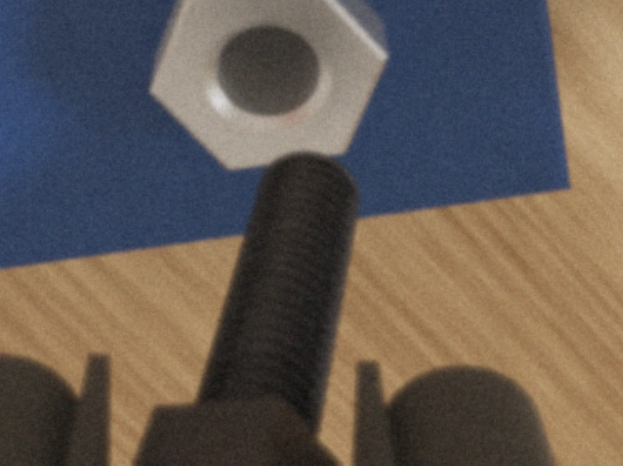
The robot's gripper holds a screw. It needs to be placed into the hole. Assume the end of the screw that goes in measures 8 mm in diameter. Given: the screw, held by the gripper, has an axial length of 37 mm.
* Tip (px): [309, 193]
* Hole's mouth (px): [267, 77]
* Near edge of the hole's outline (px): [267, 30]
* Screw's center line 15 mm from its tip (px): [280, 319]
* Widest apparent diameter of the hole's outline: 106 px
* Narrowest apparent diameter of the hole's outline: 91 px
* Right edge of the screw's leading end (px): [360, 197]
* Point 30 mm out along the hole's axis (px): [261, 333]
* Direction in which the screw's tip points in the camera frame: [0.17, -0.35, 0.92]
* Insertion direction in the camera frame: [0.03, -0.38, 0.92]
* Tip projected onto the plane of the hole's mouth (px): [308, 133]
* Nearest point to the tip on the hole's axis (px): [266, 134]

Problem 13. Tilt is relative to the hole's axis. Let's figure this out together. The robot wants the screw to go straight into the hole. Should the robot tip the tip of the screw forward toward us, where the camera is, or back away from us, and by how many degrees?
Forward toward us, 2 degrees.

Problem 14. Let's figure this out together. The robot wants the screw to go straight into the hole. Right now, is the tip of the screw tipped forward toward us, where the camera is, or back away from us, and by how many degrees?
Back away from us, 2 degrees.

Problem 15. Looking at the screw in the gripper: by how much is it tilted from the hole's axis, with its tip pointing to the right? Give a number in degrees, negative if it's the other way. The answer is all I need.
8

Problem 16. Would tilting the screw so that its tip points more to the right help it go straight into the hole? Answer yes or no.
no

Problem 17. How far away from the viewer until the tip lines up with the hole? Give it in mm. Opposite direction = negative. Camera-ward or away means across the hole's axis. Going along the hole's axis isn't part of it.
-5.2

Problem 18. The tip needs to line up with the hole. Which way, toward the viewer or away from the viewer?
Toward
